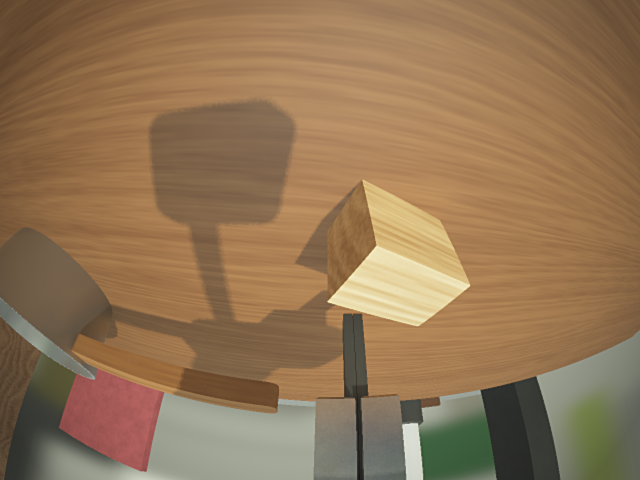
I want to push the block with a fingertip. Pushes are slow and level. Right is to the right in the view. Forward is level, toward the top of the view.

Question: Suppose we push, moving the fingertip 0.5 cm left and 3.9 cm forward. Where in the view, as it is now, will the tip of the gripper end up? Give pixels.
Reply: (348, 263)

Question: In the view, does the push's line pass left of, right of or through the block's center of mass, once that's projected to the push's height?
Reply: Left of it

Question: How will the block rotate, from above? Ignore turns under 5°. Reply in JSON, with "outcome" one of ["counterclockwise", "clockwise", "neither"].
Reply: {"outcome": "clockwise"}
